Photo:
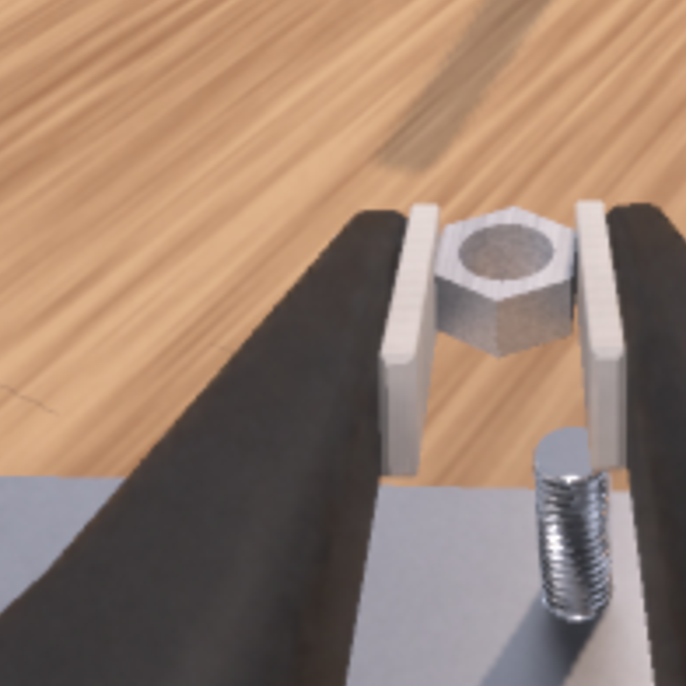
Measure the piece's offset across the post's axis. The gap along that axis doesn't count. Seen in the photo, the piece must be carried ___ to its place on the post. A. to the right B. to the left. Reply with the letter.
A

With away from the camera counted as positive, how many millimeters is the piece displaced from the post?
-2.9 mm

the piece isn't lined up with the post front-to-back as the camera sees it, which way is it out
forward, toward the camera
